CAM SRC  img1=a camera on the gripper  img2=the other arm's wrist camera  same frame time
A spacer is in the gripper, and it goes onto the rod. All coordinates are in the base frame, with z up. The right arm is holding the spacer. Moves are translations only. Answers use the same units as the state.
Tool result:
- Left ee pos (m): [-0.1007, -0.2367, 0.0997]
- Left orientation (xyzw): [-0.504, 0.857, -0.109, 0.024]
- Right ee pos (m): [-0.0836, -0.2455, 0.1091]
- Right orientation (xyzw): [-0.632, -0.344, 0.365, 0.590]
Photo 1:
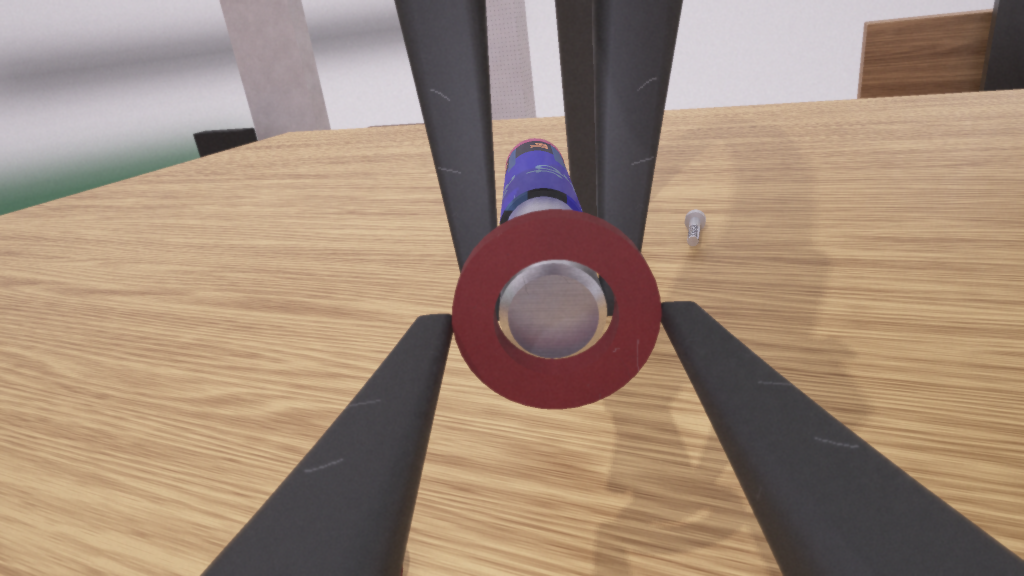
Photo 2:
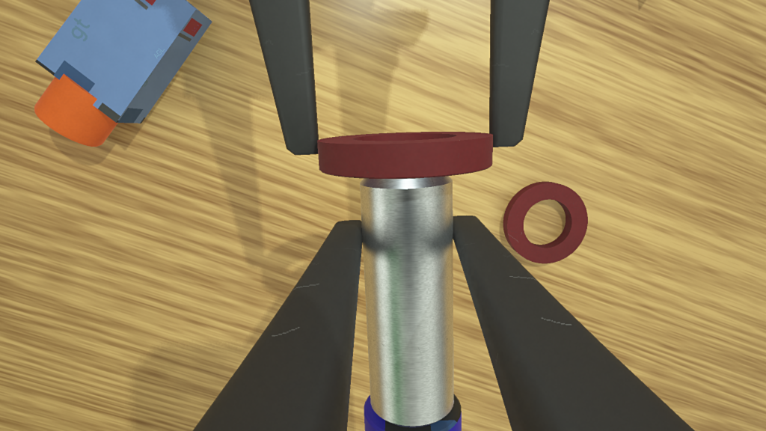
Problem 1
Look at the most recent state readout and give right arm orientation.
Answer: [-0.632, -0.344, 0.365, 0.590]
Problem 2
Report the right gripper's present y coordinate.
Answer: -0.2455
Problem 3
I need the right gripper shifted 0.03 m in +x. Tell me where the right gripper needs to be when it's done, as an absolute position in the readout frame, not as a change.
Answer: [-0.0536, -0.2455, 0.1091]
